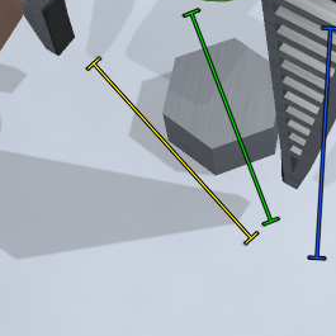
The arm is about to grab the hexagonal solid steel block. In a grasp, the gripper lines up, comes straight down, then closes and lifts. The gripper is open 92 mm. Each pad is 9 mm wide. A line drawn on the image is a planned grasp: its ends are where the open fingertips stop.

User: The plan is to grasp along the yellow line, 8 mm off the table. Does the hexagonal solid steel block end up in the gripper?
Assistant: No.
